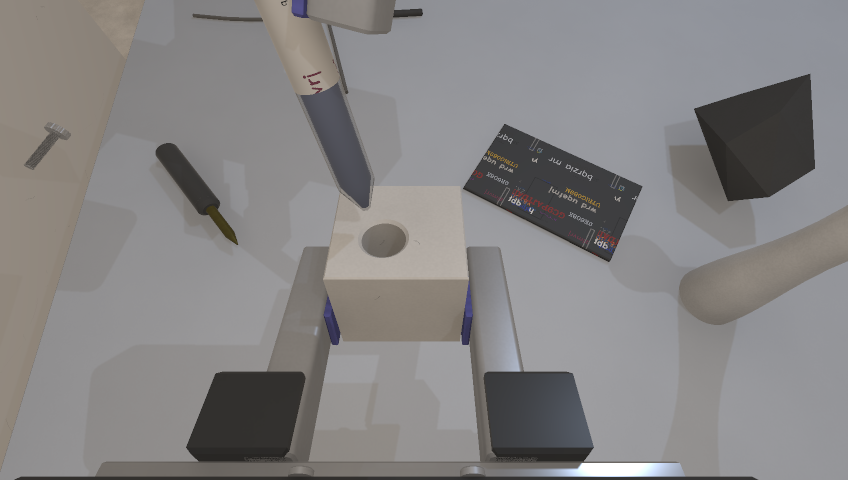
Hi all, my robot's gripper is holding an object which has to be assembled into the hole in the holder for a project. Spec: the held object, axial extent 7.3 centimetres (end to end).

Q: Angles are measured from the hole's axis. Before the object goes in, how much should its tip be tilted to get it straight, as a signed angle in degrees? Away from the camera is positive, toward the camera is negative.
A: +5°
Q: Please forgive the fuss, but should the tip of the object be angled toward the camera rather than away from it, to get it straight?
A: No
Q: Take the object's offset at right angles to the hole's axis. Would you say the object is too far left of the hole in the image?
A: Yes
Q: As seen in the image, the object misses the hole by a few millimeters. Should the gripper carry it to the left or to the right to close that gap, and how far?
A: To the right, 3.7 mm
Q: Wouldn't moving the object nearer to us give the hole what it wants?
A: Yes
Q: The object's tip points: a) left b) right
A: b
